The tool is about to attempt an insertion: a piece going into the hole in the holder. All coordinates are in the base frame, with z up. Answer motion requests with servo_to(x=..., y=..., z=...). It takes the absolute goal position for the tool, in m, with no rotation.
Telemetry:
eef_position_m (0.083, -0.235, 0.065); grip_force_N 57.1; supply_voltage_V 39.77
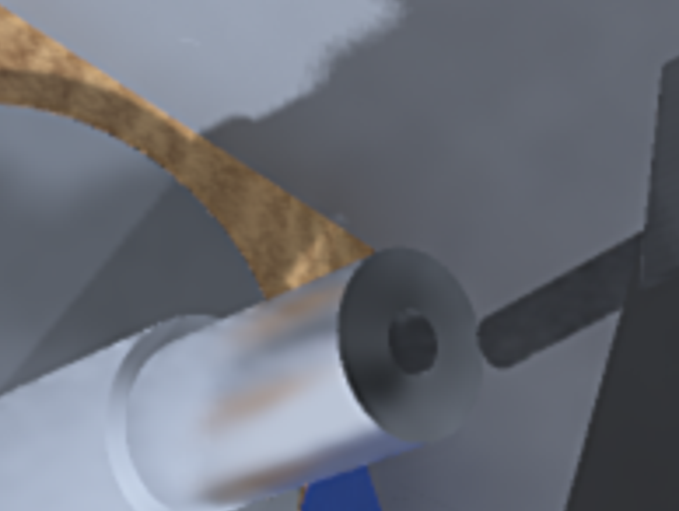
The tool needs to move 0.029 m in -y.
servo_to(x=0.083, y=-0.264, z=0.065)
